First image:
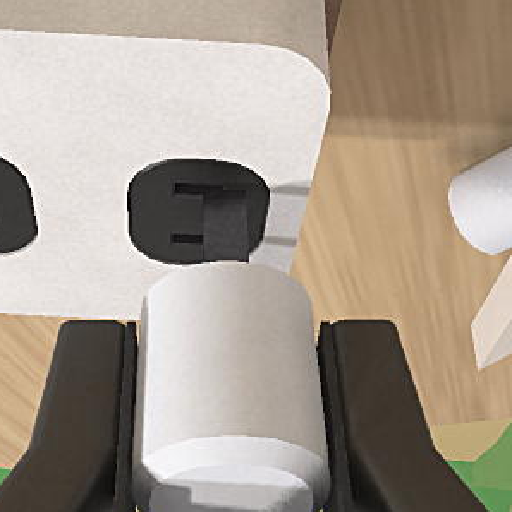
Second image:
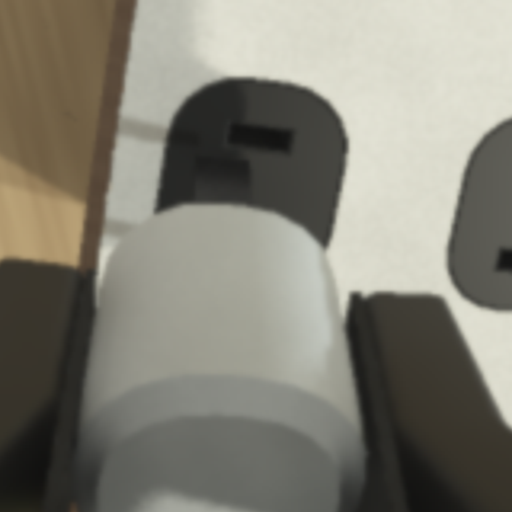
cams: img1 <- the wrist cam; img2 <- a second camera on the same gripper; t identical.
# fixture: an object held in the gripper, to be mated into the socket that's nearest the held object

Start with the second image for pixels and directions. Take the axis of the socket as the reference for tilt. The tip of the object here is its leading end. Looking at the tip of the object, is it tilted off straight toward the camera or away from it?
Toward

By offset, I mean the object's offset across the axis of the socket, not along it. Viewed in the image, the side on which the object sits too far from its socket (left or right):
Left

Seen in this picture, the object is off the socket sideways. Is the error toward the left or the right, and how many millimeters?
Toward the left, 4.5 mm

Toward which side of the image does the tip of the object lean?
Right

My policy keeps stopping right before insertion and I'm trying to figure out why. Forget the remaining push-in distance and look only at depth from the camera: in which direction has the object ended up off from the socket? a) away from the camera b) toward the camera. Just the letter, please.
a

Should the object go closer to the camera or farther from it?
Closer

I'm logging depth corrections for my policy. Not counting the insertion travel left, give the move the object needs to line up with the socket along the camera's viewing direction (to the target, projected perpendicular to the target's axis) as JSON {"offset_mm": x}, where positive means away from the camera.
{"offset_mm": -0.9}

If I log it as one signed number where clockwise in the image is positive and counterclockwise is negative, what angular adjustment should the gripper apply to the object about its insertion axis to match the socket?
3.0°

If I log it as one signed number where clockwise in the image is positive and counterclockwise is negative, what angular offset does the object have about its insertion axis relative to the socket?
-3.0°
